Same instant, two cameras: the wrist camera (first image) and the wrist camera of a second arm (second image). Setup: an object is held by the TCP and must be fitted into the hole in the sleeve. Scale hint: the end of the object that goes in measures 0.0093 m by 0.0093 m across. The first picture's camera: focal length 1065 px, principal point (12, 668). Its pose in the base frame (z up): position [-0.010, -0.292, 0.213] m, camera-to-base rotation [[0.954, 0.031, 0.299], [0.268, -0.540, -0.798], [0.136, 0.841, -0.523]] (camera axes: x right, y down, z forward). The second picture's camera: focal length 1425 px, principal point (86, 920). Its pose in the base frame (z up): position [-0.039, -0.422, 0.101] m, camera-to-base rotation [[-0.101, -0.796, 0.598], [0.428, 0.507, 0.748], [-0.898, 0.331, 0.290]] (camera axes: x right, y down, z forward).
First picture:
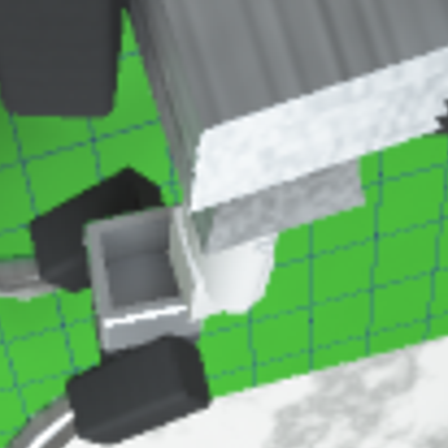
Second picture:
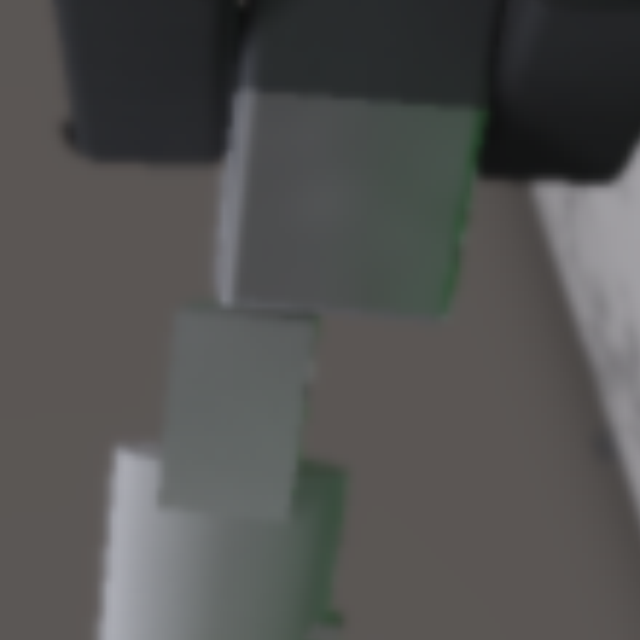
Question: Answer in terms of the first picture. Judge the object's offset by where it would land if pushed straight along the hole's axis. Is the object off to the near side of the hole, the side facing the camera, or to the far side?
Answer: near
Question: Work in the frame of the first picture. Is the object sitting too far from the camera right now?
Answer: No
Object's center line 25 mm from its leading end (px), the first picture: (233, 184)
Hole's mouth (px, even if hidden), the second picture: (324, 303)
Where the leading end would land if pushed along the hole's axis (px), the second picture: (252, 287)
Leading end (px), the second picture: (250, 309)
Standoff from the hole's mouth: 1.4 mm
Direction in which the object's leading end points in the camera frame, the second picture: [0.07, -0.88, -0.48]
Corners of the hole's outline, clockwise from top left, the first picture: (98, 232), (178, 215), (192, 293), (112, 309)
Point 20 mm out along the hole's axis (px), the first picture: (147, 190)
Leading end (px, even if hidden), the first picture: (214, 277)
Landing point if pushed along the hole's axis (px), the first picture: (213, 281)
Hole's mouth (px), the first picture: (145, 262)
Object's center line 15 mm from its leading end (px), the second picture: (224, 528)
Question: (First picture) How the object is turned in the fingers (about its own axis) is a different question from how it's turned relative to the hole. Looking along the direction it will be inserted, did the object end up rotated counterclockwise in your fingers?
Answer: Yes
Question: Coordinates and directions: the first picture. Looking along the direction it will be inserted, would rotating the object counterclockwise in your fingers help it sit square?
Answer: No
